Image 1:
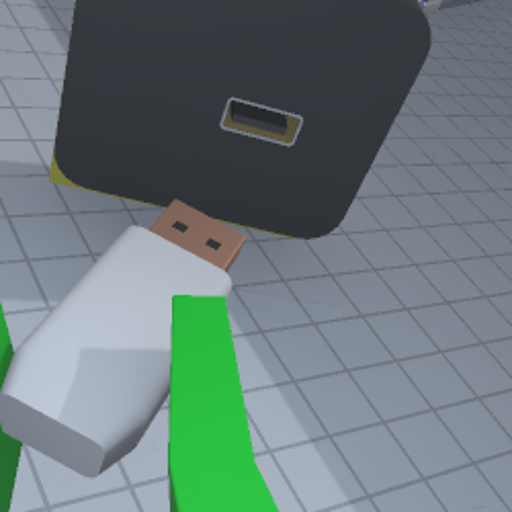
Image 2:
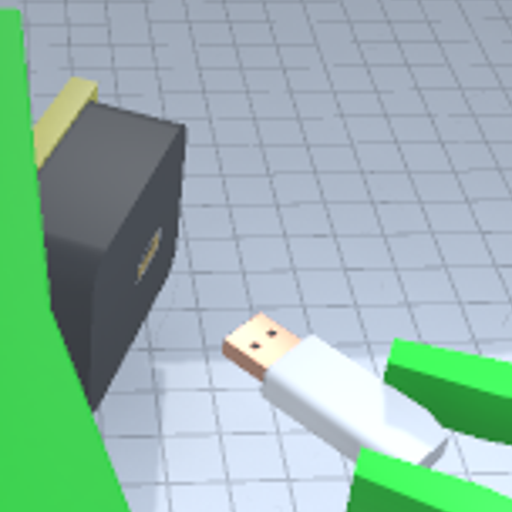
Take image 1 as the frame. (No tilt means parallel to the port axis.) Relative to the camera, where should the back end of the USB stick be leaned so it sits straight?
Away from the camera
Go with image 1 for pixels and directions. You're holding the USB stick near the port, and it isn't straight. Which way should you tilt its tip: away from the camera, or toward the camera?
toward
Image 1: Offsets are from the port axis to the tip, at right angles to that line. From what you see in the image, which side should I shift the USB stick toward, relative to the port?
The right
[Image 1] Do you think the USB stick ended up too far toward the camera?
No
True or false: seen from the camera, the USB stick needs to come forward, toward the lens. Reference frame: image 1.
True
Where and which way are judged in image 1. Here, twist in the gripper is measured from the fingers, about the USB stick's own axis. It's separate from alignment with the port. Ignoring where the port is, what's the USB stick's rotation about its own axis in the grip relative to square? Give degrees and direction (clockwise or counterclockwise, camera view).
18° clockwise
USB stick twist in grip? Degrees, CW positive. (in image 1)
+18°
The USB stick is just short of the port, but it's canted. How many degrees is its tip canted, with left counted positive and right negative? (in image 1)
-21°
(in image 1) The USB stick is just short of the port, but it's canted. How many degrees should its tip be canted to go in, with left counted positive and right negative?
+21°
